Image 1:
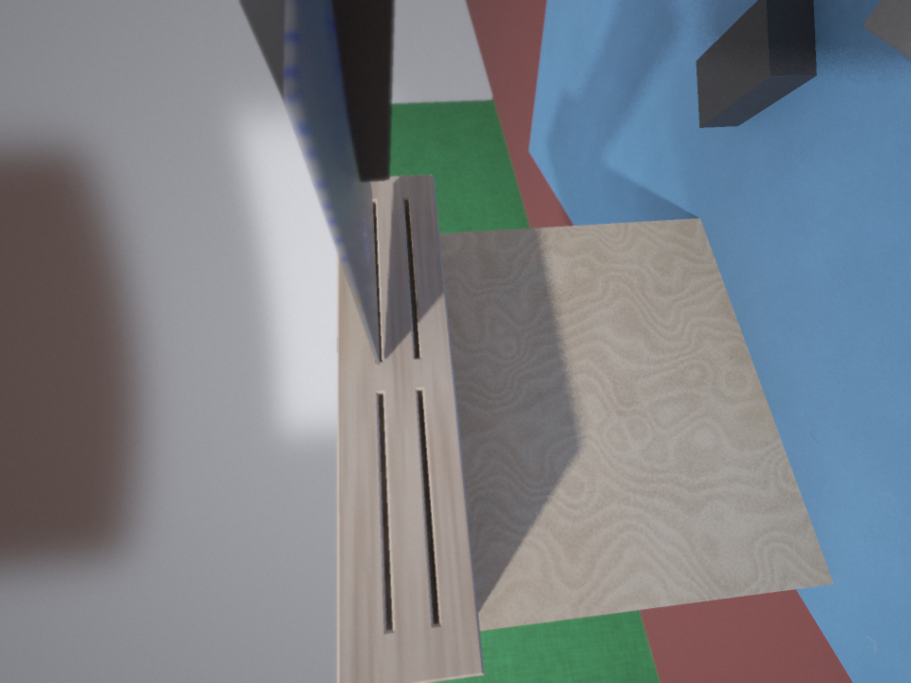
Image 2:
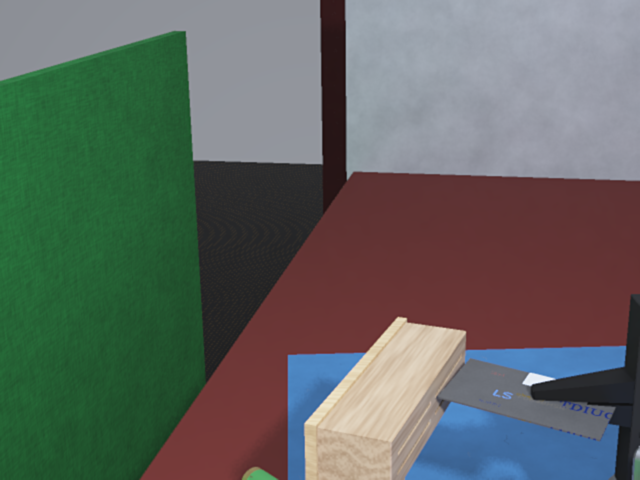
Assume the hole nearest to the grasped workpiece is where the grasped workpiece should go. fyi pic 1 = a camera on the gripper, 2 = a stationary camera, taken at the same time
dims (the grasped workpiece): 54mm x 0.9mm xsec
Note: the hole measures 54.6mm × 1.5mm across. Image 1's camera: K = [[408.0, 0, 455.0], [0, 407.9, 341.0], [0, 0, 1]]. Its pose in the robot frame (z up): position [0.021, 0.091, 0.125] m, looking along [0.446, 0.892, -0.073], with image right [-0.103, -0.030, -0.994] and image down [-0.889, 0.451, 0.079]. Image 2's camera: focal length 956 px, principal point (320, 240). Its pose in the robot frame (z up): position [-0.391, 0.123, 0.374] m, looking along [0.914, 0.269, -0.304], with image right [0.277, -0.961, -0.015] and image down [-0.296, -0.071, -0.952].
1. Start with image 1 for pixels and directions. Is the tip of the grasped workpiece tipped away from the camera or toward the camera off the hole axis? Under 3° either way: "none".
Away

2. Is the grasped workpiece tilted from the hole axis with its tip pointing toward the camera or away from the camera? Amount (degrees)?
5.1° away

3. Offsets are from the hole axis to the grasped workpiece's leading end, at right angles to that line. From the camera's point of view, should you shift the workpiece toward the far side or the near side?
The far side

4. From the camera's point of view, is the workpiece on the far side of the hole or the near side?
The near side

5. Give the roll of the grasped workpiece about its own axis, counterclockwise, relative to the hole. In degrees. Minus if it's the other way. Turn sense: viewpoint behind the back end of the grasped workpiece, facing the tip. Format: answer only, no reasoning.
0.0

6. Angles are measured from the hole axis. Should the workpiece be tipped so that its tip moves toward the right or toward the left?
Its tip should move toward the right.

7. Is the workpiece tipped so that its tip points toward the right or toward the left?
Its tip points toward the left.
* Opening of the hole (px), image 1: (376, 274)
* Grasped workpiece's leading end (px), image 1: (374, 274)
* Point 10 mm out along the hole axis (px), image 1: (371, 256)
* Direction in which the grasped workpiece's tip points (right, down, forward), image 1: [-0.11, 0.28, 0.96]
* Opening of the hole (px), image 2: (449, 374)
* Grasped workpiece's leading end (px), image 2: (454, 377)
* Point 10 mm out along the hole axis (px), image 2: (466, 377)
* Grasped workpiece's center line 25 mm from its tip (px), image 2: (497, 388)
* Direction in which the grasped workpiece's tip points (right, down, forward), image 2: [-0.89, -0.18, 0.42]
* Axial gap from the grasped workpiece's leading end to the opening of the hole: 3 mm
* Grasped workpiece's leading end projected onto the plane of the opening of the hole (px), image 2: (448, 376)
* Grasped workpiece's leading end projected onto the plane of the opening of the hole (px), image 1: (376, 280)

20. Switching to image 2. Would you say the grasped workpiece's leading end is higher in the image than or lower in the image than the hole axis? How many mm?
1 mm lower
